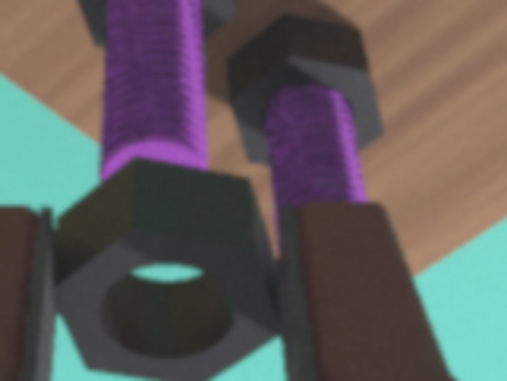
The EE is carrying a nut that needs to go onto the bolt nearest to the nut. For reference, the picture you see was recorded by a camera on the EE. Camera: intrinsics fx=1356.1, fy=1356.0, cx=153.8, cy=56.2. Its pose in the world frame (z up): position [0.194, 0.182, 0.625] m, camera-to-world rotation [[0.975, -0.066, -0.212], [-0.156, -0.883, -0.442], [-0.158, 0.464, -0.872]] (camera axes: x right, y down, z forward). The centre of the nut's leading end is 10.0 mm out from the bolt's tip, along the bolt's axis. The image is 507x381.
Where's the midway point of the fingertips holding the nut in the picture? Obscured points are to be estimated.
(167, 250)

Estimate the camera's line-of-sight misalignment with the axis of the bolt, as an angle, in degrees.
42

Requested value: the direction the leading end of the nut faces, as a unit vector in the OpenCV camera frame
[0.01, -0.60, 0.80]

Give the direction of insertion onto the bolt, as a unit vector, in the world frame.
[-0.13, 0.18, -0.98]

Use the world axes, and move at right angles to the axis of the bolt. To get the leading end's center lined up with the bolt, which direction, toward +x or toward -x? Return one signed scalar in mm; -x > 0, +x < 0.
1.7

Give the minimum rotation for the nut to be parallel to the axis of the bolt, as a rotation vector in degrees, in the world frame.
[0, 1, 0]

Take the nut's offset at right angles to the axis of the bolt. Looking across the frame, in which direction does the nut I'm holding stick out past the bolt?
To the right.

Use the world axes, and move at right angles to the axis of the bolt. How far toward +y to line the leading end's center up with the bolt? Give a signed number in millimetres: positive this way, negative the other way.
-2.8

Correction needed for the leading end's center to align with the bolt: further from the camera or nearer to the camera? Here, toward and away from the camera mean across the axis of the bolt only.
Further

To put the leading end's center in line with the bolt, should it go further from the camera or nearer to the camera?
Further
